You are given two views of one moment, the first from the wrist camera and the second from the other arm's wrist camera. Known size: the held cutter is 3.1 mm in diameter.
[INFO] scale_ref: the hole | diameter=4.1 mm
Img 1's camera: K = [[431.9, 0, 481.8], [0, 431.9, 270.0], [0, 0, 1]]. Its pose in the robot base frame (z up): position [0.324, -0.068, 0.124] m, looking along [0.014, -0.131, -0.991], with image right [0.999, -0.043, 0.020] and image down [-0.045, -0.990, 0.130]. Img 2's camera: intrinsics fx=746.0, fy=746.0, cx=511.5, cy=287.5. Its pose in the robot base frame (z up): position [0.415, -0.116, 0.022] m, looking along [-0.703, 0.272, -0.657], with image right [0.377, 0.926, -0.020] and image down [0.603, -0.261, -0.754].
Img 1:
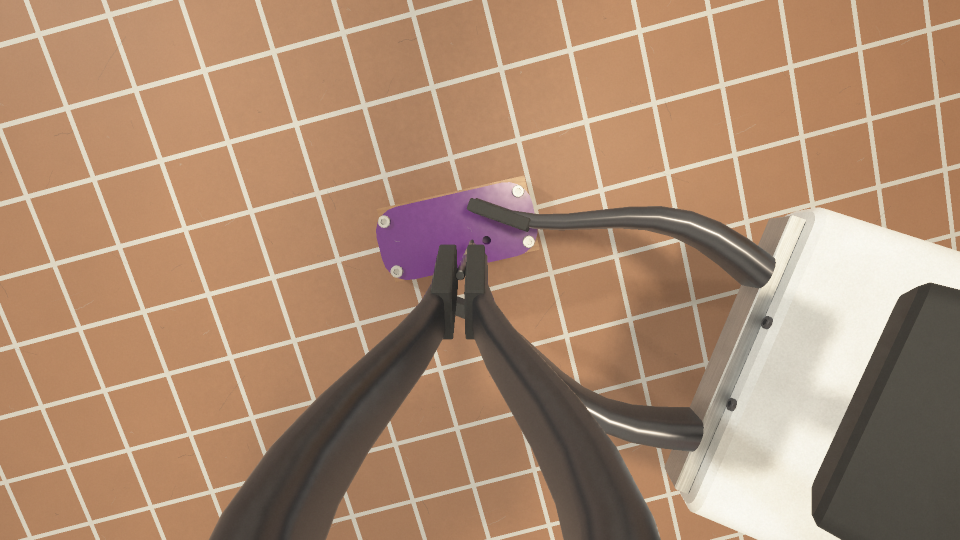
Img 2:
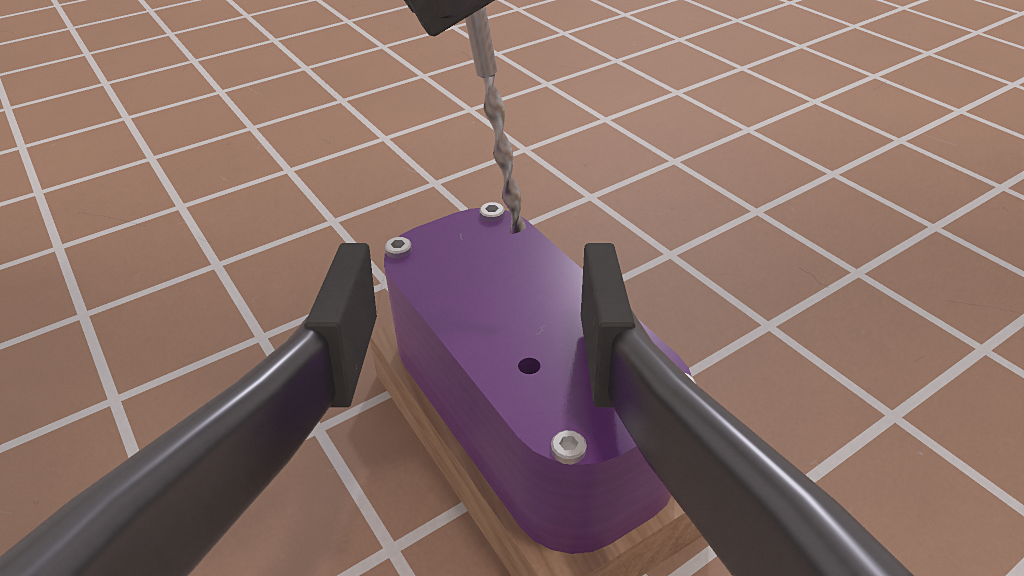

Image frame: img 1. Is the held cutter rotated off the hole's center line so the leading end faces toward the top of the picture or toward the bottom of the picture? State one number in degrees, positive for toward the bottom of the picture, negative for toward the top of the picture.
-7.4
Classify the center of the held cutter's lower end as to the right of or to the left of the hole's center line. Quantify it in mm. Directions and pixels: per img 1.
6 mm left
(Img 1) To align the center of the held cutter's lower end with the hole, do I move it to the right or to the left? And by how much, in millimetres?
6 mm right
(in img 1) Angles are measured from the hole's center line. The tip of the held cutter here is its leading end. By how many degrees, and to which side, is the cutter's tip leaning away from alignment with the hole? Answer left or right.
4.3 degrees, right
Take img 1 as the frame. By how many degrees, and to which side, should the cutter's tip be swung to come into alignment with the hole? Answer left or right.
4.3 degrees, left
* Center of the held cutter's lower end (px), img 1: (472, 242)
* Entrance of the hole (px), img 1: (486, 240)
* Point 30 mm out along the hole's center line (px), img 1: (488, 244)
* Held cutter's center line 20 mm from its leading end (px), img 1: (468, 253)
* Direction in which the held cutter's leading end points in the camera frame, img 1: [0.06, -0.26, 0.97]
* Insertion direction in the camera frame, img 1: [-0.02, -0.13, 0.99]
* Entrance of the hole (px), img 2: (529, 365)
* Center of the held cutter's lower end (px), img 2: (518, 229)
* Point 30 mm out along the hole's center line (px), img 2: (528, 233)
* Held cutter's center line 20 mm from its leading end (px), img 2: (496, 120)
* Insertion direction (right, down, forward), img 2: [0.02, 0.75, 0.66]
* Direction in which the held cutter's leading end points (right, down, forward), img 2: [0.16, 0.76, 0.63]
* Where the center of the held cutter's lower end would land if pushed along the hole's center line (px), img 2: (520, 341)
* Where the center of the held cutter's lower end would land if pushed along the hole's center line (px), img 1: (472, 239)
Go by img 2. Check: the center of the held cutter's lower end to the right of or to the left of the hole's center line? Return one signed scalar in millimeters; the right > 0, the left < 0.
-2
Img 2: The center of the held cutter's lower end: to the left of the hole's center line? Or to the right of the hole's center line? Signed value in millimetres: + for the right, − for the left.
-2
